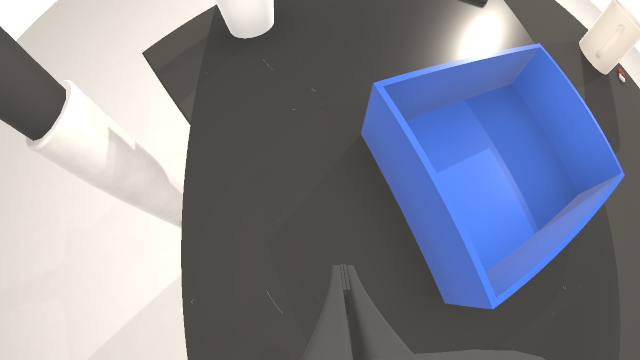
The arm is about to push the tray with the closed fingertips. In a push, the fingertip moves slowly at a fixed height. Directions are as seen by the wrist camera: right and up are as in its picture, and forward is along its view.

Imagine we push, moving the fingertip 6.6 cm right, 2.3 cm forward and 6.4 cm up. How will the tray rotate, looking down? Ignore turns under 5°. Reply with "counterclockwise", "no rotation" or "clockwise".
clockwise

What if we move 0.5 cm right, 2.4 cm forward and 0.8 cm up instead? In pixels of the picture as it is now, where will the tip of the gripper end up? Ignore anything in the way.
(347, 248)

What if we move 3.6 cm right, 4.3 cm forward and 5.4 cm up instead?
(393, 171)

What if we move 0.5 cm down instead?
(342, 284)
